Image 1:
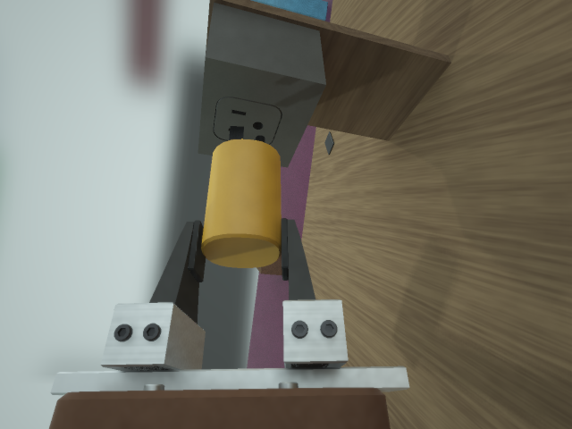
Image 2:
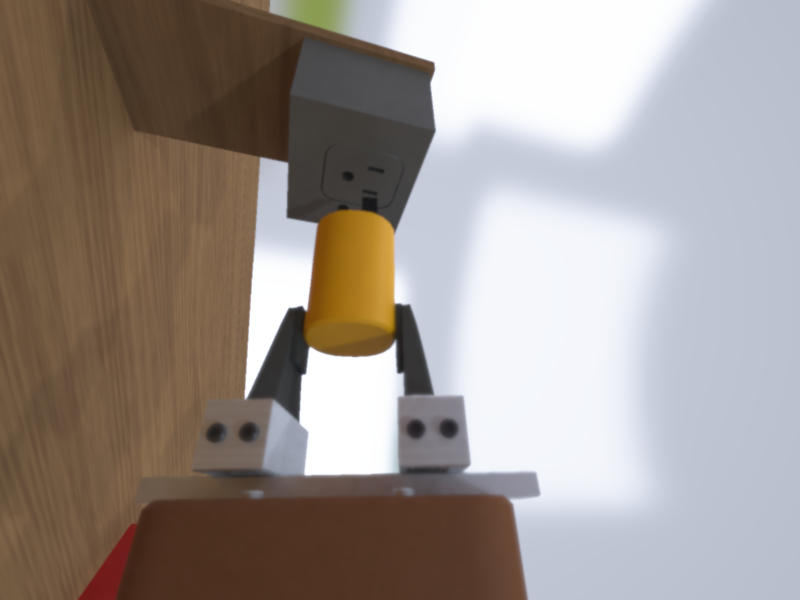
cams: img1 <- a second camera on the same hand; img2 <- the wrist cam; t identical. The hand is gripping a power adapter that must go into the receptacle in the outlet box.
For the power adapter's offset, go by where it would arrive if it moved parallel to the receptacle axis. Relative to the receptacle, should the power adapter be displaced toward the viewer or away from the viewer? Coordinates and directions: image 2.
Toward the viewer

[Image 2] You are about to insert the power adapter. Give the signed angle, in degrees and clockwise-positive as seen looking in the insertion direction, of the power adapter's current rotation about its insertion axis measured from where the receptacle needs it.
-9.8°

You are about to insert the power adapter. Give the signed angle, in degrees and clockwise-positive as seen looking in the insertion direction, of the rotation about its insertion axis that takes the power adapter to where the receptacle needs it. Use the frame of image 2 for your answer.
+9.8°

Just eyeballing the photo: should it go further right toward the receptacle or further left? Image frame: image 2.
It should go further right.
